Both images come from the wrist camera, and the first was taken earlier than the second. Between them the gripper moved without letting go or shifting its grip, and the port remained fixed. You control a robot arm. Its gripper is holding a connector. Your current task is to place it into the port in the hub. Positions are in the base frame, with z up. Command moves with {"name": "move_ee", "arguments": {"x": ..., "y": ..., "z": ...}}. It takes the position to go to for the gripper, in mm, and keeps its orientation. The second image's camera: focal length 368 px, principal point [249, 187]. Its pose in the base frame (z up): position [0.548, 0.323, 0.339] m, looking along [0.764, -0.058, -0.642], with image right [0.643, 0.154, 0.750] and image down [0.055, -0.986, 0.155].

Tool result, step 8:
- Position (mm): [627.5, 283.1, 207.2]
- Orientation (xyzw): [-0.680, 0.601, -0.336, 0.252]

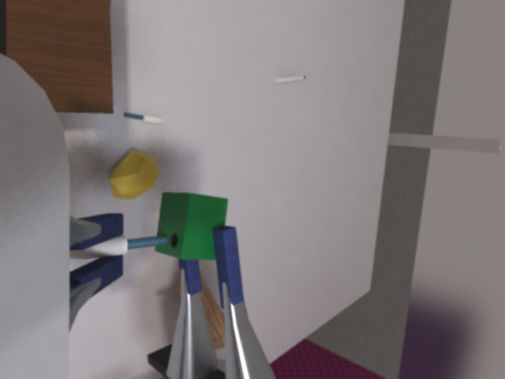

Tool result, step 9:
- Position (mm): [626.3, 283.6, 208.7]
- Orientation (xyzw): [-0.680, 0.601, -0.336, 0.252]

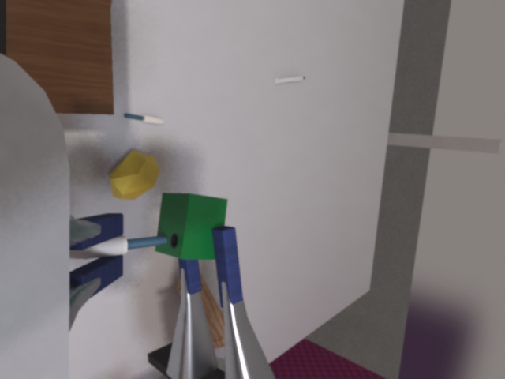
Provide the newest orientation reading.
[-0.680, 0.601, -0.336, 0.252]
